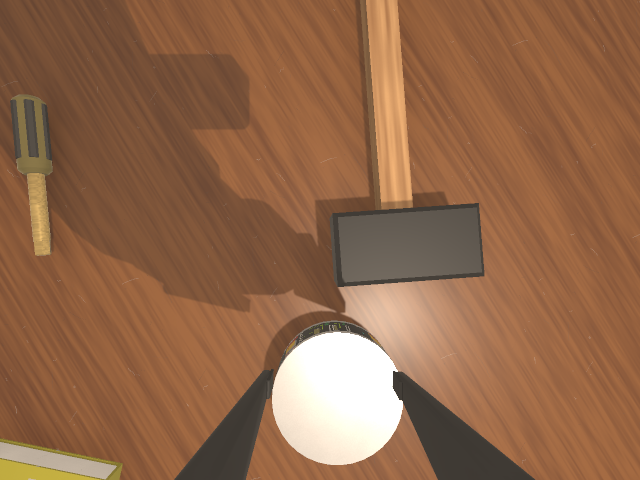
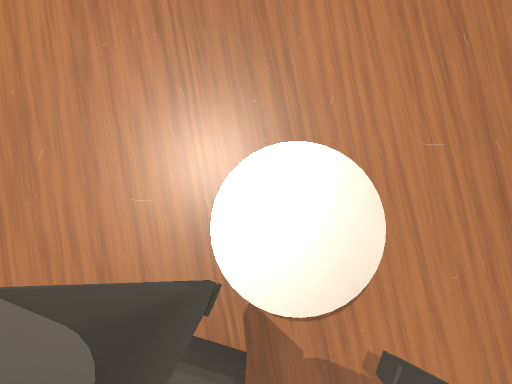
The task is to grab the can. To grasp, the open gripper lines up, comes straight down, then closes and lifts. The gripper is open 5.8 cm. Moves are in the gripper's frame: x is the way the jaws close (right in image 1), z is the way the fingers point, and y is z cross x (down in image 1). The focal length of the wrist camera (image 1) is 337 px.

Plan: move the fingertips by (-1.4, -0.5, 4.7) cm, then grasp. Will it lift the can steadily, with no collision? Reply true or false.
false

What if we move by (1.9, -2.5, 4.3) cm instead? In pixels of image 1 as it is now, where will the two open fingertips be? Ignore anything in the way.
(313, 310) and (407, 311)

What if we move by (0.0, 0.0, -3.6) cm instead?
(261, 414) and (414, 416)

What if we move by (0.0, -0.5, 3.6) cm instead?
(281, 345) and (378, 346)

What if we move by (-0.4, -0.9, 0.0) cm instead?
(264, 359) and (383, 360)
